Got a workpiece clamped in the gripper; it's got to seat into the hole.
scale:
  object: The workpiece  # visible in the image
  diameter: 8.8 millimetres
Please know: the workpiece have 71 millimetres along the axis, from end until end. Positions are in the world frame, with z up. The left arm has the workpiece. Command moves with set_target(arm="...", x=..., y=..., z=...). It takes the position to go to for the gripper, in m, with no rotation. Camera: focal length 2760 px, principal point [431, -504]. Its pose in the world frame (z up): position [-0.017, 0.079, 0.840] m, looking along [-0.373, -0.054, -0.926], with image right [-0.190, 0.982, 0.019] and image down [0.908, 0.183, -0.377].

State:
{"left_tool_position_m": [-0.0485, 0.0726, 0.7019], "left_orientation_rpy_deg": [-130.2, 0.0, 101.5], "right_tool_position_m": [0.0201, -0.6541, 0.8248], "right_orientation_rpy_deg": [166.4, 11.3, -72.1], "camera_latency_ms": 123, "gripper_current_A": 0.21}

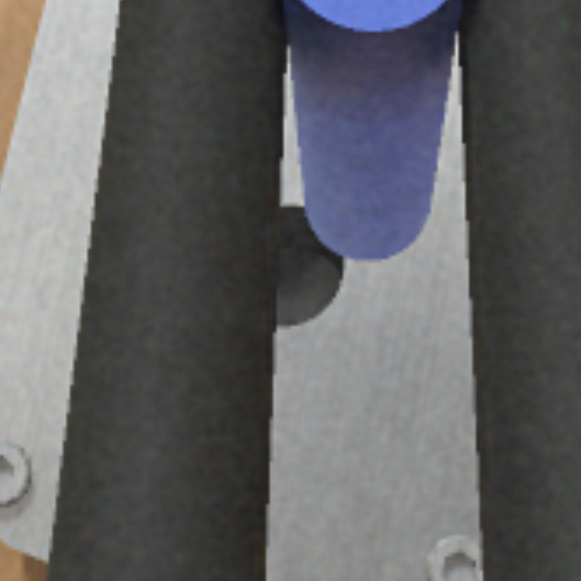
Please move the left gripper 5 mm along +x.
set_target(arm="left", x=-0.0435, y=0.0726, z=0.7019)
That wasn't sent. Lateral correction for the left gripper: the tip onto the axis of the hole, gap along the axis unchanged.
set_target(arm="left", x=-0.0465, y=0.0661, z=0.7019)
